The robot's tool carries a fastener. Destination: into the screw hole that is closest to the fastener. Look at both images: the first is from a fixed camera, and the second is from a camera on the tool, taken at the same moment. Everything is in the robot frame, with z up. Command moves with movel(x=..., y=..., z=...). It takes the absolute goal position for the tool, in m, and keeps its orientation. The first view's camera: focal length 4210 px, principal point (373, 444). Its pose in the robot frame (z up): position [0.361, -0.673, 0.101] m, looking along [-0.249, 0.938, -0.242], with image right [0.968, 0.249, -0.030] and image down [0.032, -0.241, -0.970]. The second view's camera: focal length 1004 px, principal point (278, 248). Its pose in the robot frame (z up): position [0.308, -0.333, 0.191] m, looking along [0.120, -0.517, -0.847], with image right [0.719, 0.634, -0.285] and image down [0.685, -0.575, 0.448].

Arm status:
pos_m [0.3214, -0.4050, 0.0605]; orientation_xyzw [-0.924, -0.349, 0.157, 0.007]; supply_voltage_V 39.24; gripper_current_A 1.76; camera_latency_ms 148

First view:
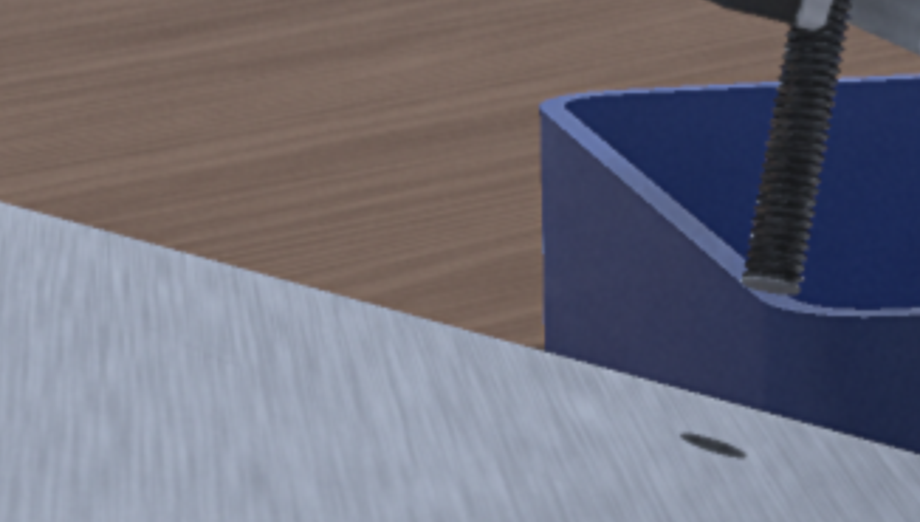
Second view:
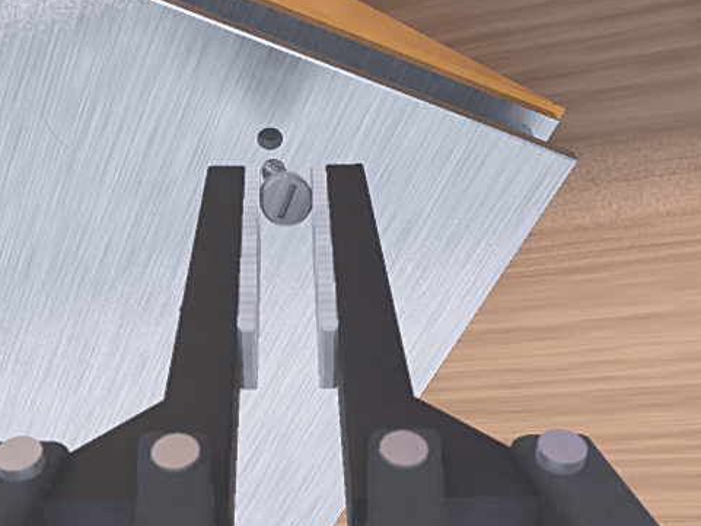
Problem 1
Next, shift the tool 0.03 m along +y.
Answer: movel(x=0.3214, y=-0.3750, z=0.0605)

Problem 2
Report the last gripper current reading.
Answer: 1.76 A
